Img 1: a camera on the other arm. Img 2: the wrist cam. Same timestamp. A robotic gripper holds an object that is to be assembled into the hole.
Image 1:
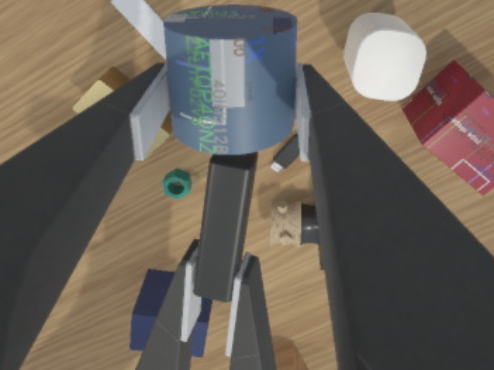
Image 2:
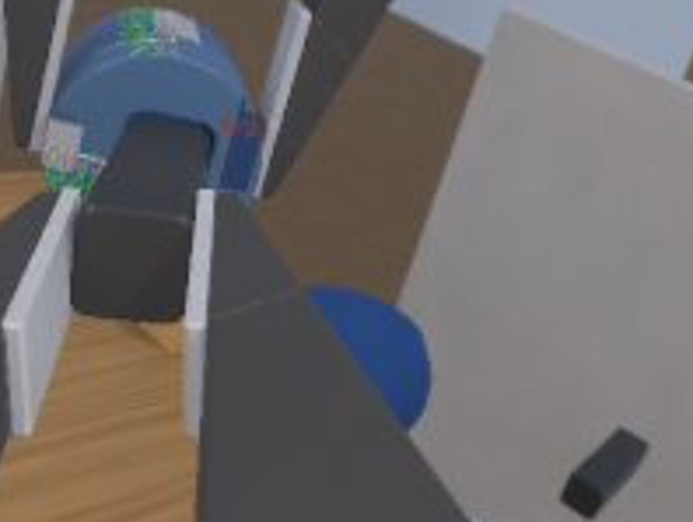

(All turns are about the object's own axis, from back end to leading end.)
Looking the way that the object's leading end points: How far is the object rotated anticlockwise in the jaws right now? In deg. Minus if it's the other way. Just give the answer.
-6
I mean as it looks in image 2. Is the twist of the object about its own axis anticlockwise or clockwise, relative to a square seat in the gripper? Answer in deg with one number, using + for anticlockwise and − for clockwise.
-6
